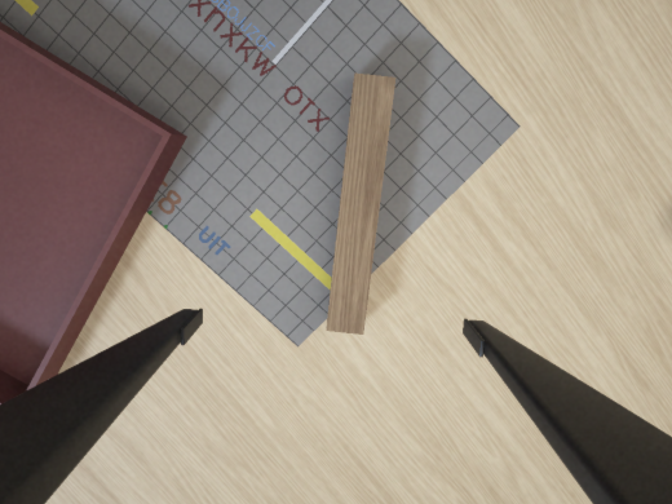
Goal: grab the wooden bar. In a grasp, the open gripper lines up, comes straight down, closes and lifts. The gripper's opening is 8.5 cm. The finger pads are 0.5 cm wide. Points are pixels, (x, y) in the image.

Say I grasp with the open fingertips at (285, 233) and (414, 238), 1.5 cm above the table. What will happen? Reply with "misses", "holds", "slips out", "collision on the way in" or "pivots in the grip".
holds
